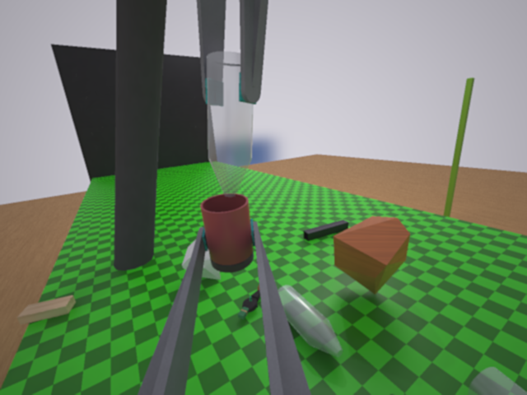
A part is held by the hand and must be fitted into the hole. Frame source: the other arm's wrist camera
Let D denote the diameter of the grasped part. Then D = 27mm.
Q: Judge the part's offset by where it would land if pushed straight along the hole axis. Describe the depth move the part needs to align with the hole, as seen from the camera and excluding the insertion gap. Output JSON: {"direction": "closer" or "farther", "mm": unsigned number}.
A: {"direction": "closer", "mm": 6.1}
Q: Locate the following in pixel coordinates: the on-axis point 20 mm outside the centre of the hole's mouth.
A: (220, 171)
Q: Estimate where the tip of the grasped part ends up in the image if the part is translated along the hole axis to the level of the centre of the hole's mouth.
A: (230, 197)
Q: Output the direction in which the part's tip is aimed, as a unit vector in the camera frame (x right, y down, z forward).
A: [-0.05, 0.97, 0.25]
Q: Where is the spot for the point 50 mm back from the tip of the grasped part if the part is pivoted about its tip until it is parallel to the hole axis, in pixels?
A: (219, 115)
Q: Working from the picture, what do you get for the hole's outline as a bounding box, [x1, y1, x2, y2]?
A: [202, 193, 246, 212]
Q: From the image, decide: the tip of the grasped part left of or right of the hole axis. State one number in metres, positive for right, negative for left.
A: +0.0039
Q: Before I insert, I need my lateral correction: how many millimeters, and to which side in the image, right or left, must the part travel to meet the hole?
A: 3.9 mm, left
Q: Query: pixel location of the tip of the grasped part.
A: (229, 195)
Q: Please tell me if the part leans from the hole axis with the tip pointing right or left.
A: left
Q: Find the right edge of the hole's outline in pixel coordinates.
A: (246, 199)
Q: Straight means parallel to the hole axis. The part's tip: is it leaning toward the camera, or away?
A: toward
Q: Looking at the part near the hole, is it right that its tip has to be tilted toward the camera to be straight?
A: No
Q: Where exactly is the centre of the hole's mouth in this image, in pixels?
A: (224, 202)
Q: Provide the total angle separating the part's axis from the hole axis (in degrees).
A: 11°
